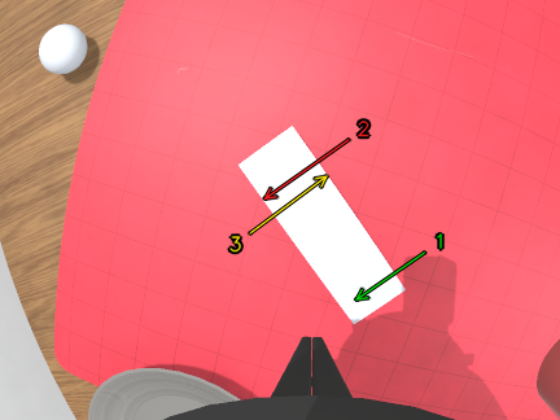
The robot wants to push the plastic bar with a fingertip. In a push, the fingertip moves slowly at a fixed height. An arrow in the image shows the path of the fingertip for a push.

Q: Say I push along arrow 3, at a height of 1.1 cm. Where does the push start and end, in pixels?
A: From [250, 233] to [326, 176]

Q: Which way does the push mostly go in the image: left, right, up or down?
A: right

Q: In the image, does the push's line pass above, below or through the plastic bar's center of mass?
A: Above it

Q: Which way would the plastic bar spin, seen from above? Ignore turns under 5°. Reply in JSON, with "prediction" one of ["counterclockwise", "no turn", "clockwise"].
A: {"prediction": "clockwise"}
